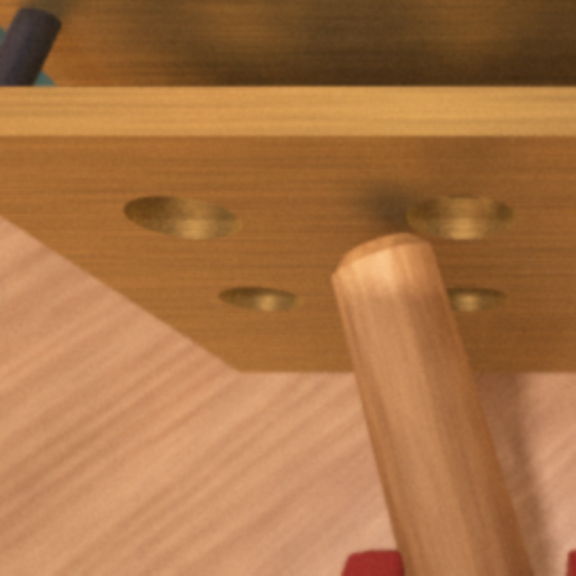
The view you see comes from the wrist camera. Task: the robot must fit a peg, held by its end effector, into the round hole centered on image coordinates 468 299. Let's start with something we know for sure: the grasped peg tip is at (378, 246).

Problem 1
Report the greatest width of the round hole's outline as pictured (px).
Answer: 82 px

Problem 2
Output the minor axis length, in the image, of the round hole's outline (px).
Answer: 24 px

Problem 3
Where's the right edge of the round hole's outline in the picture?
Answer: (509, 300)

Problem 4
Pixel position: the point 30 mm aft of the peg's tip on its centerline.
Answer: (452, 513)

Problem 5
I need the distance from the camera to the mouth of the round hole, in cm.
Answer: 11.8 cm

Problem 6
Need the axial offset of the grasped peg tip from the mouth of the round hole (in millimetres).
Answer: 2.7 mm

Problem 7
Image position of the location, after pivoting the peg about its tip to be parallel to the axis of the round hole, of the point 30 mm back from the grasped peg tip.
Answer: (350, 538)

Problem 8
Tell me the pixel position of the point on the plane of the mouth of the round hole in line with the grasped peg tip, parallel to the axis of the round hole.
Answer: (380, 226)

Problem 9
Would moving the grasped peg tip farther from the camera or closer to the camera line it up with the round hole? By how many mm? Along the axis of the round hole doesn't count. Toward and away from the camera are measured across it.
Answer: farther, 31.6 mm

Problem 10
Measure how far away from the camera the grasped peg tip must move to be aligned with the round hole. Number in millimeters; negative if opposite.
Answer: 31.6

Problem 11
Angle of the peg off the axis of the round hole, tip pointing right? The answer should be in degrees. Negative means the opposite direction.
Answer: -20

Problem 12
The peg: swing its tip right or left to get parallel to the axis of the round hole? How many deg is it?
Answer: right, 20°

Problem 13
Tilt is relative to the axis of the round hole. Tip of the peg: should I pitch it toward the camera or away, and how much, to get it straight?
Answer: Away, 9°

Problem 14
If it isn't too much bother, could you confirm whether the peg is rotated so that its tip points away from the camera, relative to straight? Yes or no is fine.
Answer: No

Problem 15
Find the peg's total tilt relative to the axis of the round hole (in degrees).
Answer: 22°
